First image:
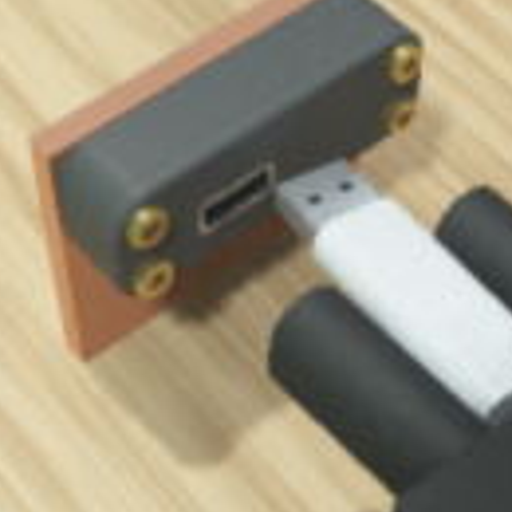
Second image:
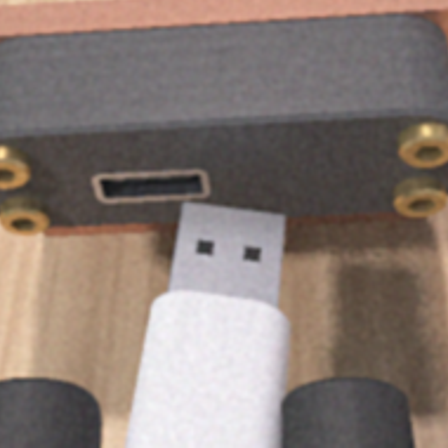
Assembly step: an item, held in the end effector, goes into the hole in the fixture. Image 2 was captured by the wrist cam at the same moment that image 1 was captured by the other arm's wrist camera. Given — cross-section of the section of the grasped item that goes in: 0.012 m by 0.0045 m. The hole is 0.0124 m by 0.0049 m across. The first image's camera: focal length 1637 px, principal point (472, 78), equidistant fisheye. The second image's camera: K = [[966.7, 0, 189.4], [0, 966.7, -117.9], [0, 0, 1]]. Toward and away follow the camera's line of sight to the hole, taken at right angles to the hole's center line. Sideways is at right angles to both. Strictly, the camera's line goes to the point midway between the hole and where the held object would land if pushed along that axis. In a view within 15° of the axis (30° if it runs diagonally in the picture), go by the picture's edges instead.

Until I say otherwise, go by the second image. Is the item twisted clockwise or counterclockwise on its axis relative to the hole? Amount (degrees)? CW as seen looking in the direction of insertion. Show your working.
Across its leading end, its midline runs from (183, 211) to (284, 225)
Matched to the hole, that would run from (183, 214) to (284, 222)
So it's rolled about 5° clockwise
So: clockwise, 5°
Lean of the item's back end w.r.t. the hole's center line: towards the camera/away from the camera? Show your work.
If it were straight, the item would be seen about 62° from end-on
It's seen about 56° from end-on
Its back end leans 62 - 56 = 6° towards the camera, so its leading end points away from the camera
So: towards
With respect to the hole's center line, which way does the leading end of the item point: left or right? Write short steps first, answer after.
Leading end at (233, 218)
20 mm back along its center line: (211, 389)
If it were straight, that would be at (240, 401)
The difference has a component of 29.2 px left
At about 9.84 px/mm, that's 29.2 / 9.84 = 3.0 mm
Its back end leans asin(3.0 / 20) = 9° that way, so its leading end points right
So: right
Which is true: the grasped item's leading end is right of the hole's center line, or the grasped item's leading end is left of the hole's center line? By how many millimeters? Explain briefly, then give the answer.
Leading end at (233, 218), hole at (151, 186)
Gap along the axis ≈ 4.9 mm
Pushed straight in, it lands at (232, 181)
Its miss has a component of 80.8 px right
Scale that way ≈ 8.22 px/mm
Offset = 80.8 / 8.22 = 9.8 mm
So: right, 9.8 mm
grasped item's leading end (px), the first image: (309, 182)
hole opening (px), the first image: (236, 198)
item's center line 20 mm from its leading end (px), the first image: (386, 262)
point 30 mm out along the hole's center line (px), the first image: (374, 325)
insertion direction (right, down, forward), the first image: [-0.70, -0.55, 0.45]
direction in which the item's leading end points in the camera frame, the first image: [-0.60, -0.52, 0.60]
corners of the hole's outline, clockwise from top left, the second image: (98, 178), (200, 173), (204, 194), (104, 199)
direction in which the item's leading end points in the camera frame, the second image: [0.15, -0.59, 0.80]
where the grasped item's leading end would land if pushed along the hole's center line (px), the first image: (287, 163)
